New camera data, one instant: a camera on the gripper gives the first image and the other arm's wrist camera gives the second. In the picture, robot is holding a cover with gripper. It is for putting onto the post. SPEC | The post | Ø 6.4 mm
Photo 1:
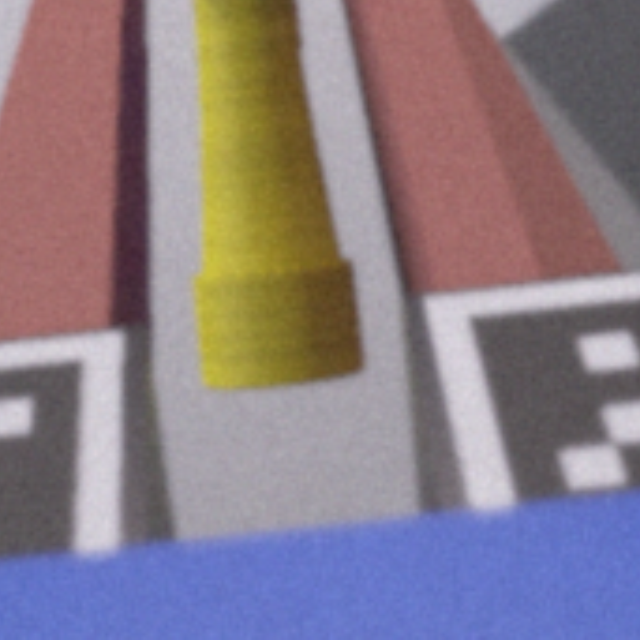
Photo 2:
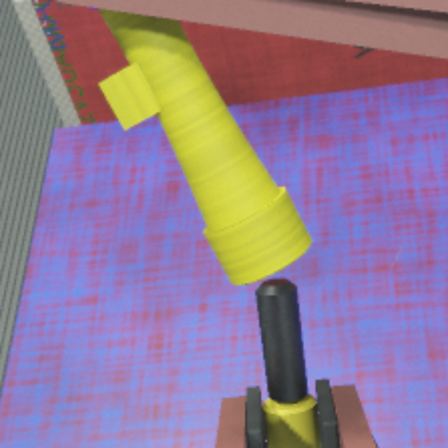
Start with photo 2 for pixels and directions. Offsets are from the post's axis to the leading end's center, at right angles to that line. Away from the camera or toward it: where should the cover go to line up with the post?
Away from it

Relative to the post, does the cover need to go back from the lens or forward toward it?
Back from the lens, 13.5 mm.

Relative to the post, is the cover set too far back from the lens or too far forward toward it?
Too far forward toward the lens, 13.5 mm.

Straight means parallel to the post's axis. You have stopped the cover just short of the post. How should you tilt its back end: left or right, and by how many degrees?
Right, 21°

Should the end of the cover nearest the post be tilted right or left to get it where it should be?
left
